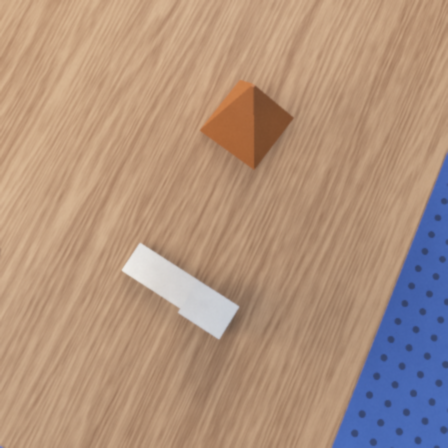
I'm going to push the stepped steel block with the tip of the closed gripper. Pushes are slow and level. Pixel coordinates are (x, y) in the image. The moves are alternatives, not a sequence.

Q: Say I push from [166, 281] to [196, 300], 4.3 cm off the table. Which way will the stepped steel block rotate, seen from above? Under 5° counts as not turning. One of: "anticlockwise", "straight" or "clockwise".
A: straight

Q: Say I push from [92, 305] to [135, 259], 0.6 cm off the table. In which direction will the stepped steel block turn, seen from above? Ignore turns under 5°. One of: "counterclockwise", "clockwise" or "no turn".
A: clockwise

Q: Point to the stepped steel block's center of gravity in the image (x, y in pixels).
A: [194, 298]

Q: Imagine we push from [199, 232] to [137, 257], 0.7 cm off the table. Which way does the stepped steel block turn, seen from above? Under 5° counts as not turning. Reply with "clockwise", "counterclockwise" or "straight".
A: counterclockwise

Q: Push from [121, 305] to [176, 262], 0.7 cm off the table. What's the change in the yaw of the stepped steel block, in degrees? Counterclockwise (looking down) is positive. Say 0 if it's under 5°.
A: -46

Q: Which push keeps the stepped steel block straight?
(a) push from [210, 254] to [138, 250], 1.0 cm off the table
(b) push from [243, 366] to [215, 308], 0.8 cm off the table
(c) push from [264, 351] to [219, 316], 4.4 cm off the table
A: (c)
